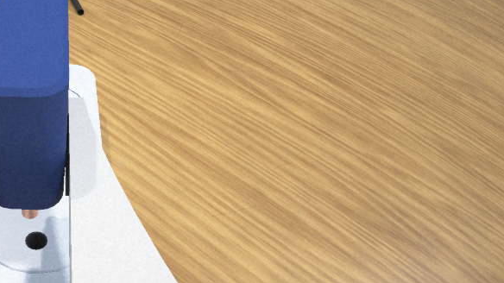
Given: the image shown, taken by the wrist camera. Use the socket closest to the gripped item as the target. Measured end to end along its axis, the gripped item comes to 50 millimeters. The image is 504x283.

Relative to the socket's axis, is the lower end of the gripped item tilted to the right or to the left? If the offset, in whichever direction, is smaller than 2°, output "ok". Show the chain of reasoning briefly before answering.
Lower end at (32, 183)
30 mm back along its center line: (28, 100)
If it were straight, that would be at (26, 95)
The difference has a component of 2.7 px to the right
At about 4.52 px/mm, that's 2.7 / 4.52 = 0.6 mm
Its top leans asin(0.6 / 30) = 1° that way, so its lower end points to the left
Answer: ok
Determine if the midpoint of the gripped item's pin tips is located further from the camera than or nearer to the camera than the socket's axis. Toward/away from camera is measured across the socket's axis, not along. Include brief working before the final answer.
Lower end at (32, 183), socket at (37, 214)
Gap along the axis ≈ 18.1 mm
Pushed straight in, it lands at (35, 222)
Its miss has a component of 7.3 px nearer to the camera
Scale that way ≈ 2.64 px/mm
Offset = 7.3 / 2.64 = 2.8 mm
Answer: Nearer
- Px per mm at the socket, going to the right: 3.3
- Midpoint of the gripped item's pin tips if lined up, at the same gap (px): (35, 176)
